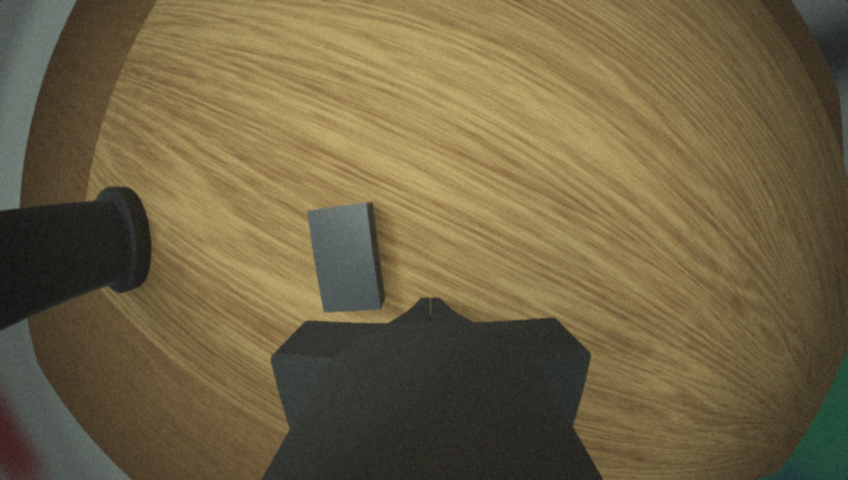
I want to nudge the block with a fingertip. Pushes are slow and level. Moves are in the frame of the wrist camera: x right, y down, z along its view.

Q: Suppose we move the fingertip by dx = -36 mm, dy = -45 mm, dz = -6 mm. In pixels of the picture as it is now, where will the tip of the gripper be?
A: (360, 228)

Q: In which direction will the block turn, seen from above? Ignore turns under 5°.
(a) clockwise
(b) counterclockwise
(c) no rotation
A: b

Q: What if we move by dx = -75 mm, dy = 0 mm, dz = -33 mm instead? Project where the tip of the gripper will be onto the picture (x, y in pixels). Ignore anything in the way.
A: (273, 322)

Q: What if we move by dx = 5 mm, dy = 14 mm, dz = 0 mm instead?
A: (439, 336)

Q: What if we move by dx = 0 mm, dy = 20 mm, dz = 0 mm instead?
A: (430, 347)

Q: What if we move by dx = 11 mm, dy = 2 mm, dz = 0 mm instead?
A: (449, 315)

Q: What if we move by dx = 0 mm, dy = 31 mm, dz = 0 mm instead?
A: (430, 364)

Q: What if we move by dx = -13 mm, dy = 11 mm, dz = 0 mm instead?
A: (405, 331)
